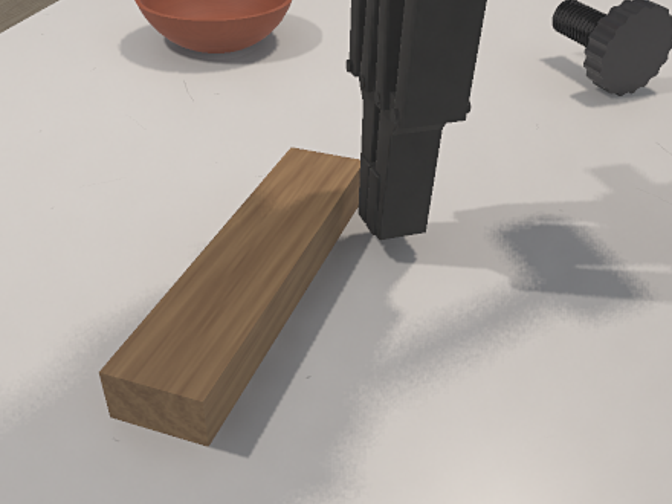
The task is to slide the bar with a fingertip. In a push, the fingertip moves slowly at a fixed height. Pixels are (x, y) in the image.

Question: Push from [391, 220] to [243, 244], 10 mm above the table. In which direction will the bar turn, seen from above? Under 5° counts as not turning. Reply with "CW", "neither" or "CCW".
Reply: CCW

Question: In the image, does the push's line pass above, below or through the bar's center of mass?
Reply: Above it

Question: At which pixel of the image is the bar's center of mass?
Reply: [257, 268]
